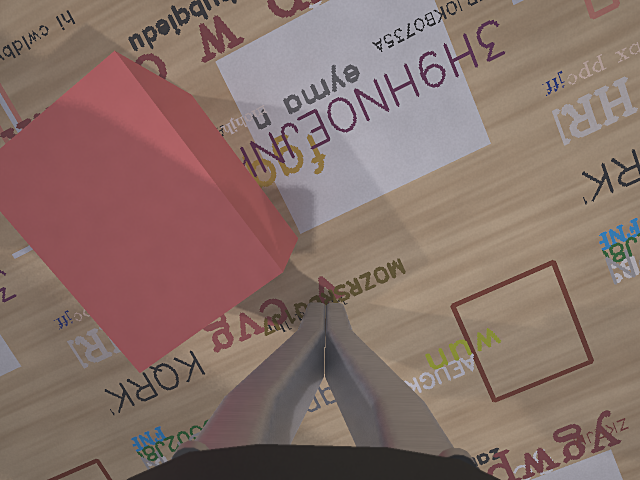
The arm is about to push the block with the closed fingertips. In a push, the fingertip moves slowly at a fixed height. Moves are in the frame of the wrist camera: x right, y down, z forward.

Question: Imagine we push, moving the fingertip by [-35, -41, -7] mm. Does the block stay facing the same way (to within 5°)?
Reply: No.
